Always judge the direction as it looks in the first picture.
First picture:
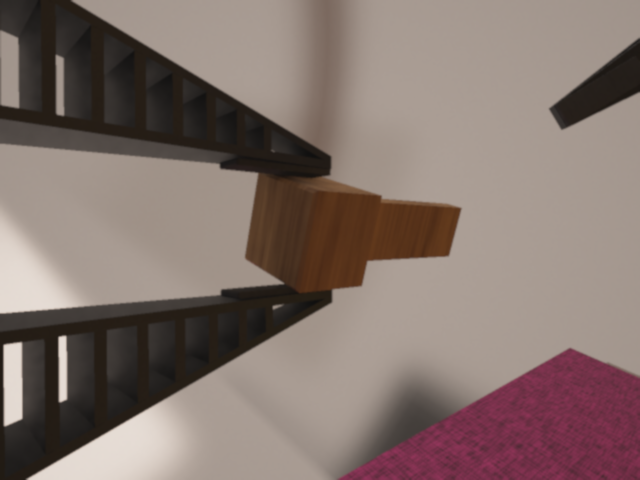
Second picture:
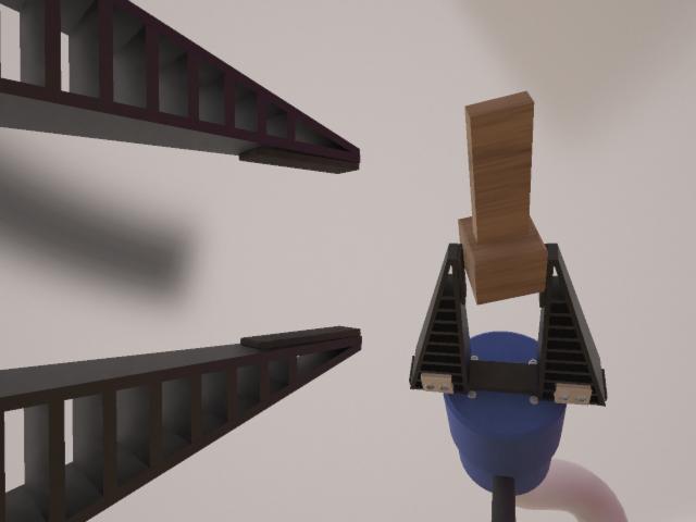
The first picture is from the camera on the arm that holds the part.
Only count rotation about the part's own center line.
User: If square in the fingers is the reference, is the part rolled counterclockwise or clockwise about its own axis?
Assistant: clockwise
